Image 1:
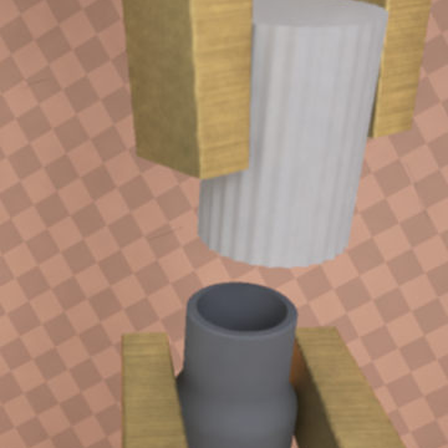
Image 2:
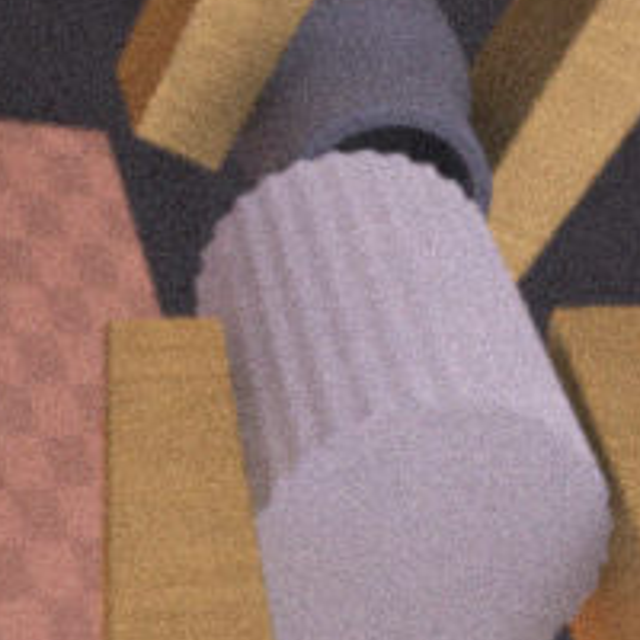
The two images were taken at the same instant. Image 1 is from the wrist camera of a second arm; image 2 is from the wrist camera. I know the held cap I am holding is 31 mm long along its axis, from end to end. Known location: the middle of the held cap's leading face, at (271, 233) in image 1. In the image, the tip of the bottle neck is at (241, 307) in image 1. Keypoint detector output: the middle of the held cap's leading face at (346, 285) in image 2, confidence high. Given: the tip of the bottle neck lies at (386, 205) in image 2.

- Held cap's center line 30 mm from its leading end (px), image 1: (296, 20)
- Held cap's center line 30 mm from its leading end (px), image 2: (426, 539)
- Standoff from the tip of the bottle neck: 11.1 mm
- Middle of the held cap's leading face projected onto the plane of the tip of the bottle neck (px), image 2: (323, 213)
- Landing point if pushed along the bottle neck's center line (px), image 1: (264, 297)
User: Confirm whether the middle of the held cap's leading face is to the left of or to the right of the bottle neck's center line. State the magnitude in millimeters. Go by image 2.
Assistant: Left, 4.8 mm
